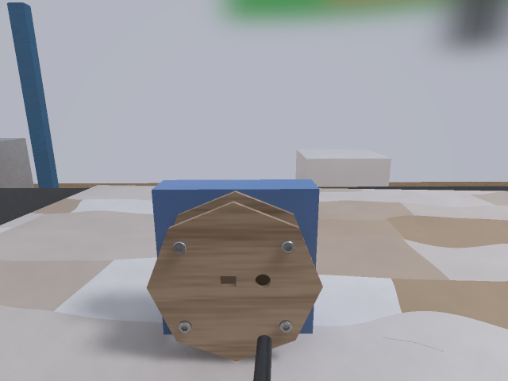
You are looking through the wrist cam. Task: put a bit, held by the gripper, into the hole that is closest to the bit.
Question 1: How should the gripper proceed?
Tilt the bit's tail end 5° right and 6° to the near side, pivoting on its leading end. Then slide it straight in.
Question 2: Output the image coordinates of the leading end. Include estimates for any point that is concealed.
(264, 339)
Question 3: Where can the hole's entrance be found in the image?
(262, 281)
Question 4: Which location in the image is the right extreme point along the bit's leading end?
(270, 339)
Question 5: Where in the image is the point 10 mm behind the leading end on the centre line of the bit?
(262, 369)
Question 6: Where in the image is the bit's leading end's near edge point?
(264, 335)
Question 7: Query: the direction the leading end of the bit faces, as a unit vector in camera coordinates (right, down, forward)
[0.08, -0.34, 0.94]
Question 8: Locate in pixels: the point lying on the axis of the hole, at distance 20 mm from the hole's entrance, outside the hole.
(264, 313)
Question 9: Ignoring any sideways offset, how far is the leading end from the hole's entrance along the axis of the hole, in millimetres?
31.6 mm
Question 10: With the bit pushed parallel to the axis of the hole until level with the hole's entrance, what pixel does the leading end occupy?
(261, 282)
